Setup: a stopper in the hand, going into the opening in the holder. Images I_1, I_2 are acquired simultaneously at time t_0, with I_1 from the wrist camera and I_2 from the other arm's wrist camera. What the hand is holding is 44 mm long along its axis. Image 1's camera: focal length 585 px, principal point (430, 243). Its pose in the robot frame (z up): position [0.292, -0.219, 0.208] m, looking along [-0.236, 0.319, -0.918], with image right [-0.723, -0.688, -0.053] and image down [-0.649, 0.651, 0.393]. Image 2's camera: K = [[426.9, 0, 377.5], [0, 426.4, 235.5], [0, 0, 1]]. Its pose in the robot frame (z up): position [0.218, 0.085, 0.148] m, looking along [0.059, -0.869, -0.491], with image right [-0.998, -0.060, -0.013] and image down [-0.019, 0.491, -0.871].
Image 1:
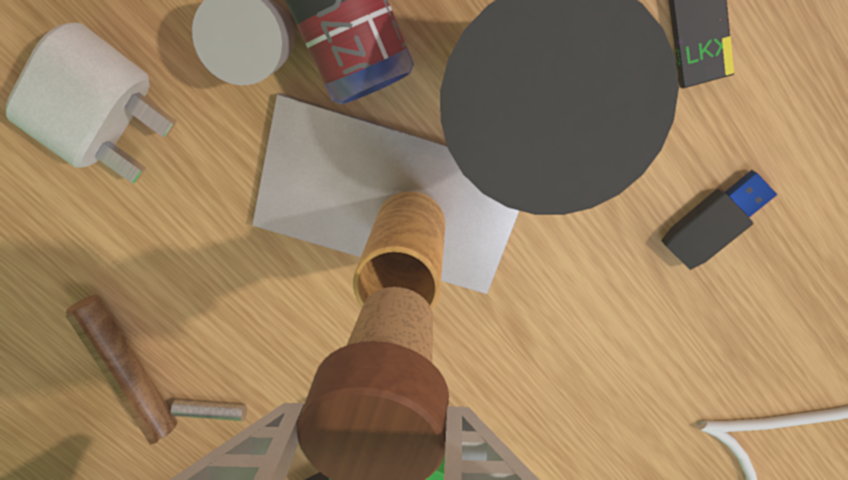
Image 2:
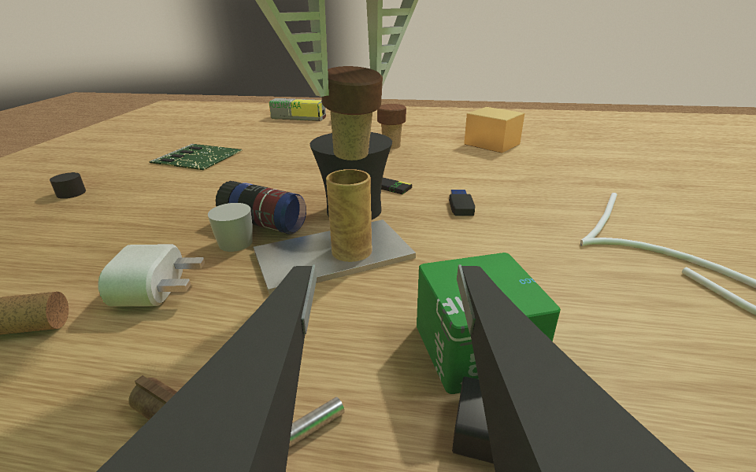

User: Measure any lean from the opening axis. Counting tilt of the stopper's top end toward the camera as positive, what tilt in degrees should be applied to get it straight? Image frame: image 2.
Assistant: -7°
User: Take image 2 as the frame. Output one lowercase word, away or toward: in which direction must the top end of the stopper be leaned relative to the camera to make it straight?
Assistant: away
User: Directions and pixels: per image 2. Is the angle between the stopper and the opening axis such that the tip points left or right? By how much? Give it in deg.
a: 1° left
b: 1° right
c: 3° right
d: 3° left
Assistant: d
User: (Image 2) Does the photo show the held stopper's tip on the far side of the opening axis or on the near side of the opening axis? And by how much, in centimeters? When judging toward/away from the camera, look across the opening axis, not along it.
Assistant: 0.00 cm
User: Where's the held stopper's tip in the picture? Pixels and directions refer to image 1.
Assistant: (397, 316)
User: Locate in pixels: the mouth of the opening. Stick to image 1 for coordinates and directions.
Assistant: (396, 287)
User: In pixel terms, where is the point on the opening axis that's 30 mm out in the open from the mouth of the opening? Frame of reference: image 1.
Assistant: (383, 343)
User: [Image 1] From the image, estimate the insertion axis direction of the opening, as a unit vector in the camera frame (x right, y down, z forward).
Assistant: [0.05, -0.39, 0.92]
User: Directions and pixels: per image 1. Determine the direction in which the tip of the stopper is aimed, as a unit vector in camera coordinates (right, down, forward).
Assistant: [0.08, -0.51, 0.86]
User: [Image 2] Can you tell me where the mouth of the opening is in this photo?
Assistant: (348, 176)
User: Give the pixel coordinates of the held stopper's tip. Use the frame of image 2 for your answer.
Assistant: (350, 152)
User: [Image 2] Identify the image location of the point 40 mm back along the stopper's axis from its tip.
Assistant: (352, 81)
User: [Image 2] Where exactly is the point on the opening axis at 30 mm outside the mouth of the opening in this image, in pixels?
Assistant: (345, 125)
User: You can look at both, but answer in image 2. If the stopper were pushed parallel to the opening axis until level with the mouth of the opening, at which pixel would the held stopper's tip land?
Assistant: (352, 176)
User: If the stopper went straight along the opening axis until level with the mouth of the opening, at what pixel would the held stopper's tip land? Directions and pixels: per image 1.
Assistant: (402, 291)
